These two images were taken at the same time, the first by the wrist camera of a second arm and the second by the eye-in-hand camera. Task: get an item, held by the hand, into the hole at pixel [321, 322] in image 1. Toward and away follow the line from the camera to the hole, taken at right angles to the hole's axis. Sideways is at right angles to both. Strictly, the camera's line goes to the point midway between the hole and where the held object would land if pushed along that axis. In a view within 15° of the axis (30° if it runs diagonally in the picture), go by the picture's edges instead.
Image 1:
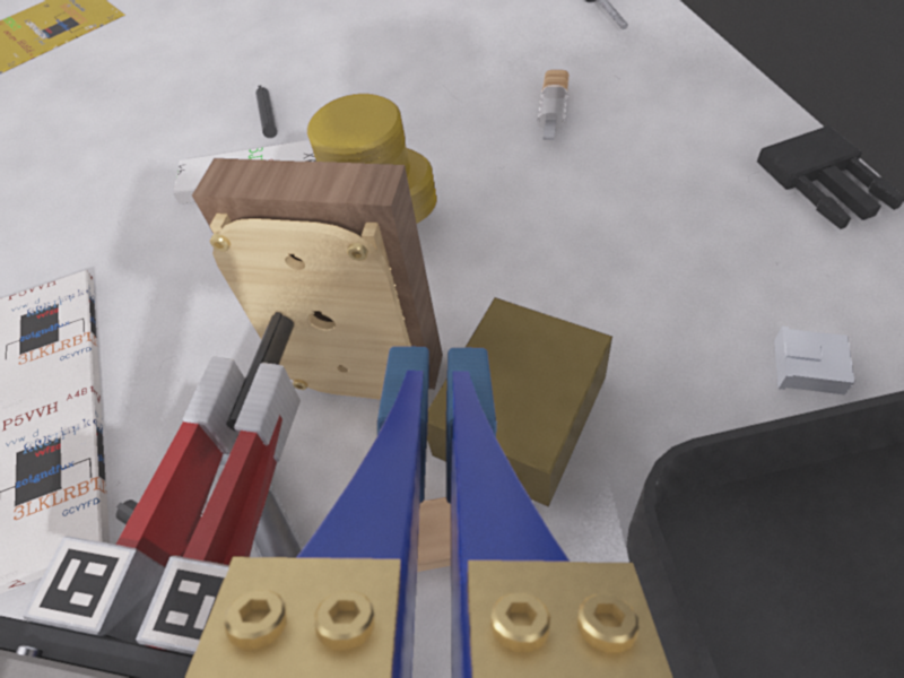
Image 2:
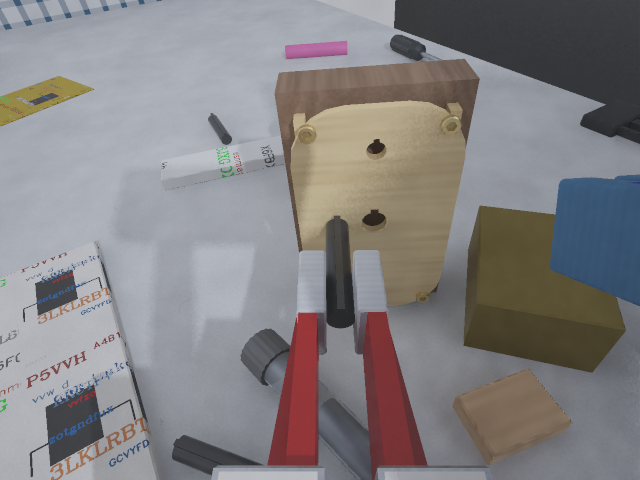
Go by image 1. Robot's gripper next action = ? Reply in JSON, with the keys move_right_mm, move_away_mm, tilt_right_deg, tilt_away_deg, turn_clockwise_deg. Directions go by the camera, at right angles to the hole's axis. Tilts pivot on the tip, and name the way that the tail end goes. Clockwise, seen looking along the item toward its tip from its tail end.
{"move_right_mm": 10.2, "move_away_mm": -5.5, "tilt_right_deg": 0, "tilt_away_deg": -1, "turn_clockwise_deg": -3}
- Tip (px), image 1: (282, 321)
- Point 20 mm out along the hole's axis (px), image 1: (299, 381)
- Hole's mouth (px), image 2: (374, 222)
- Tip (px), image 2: (336, 227)
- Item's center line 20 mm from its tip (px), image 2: (338, 275)
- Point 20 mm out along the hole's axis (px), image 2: (381, 270)
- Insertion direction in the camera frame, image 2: [0.00, -0.68, 0.73]
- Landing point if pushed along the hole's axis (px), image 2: (336, 224)
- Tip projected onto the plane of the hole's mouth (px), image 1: (283, 318)
